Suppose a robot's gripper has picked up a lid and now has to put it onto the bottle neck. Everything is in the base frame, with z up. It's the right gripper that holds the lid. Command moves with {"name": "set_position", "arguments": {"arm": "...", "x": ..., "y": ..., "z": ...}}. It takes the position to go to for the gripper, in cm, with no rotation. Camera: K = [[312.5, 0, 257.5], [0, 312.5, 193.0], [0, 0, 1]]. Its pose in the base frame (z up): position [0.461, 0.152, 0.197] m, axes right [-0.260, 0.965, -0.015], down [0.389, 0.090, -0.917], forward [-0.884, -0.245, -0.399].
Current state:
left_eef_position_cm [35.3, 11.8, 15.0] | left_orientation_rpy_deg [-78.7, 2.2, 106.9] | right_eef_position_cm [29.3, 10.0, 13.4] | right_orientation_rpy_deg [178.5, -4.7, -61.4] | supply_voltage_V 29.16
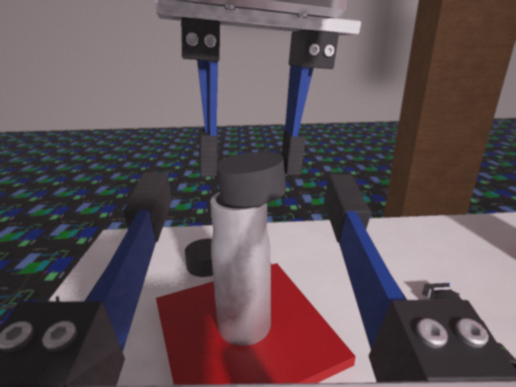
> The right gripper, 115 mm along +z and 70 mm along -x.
{"name": "set_position", "arguments": {"arm": "right", "x": 22.3, "y": 10.0, "z": 24.9}}
